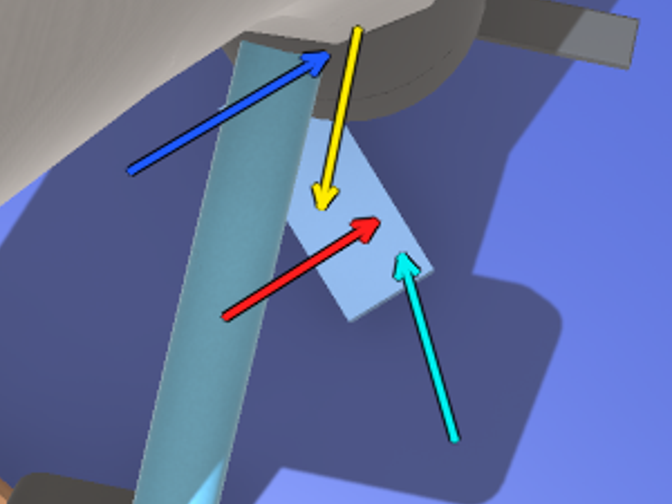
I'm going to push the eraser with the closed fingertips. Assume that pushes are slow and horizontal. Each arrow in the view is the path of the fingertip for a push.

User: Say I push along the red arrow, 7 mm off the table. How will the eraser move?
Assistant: It slides, and turns counterclockwise by about 45° (seen from above).
